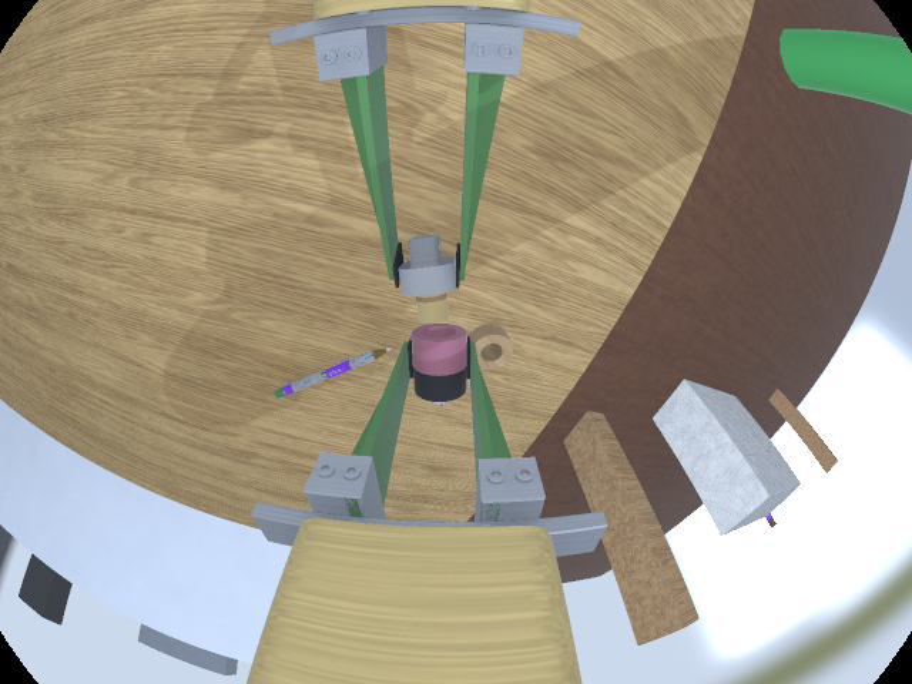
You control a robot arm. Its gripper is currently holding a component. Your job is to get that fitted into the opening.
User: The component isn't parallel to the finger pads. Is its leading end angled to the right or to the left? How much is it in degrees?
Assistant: Right, 7°

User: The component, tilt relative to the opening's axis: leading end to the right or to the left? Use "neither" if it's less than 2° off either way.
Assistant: Right

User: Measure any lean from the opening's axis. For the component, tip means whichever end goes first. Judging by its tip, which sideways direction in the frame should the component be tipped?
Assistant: Left

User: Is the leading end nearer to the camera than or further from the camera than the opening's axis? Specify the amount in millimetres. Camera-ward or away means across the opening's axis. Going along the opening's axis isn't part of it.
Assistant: Can't tell exactly from this view: somewhere between 3.0 mm nearer and 8.0 mm further. A closer look or another angle would help.

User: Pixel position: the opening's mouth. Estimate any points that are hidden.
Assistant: (439, 331)

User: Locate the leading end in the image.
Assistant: (434, 318)

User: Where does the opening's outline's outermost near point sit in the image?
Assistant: (439, 338)

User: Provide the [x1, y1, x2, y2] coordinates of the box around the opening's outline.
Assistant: [421, 326, 456, 338]

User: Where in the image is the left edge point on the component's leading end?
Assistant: (419, 320)

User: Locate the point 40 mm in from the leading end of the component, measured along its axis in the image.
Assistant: (425, 246)

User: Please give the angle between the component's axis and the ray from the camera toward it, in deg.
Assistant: 73°

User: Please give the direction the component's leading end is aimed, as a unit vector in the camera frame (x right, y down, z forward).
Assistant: [0.10, 0.93, 0.36]

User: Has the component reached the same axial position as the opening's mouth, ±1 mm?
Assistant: No

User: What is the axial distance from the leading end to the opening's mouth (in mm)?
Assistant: 6.0 mm

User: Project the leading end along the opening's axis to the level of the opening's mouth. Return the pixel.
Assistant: (434, 329)
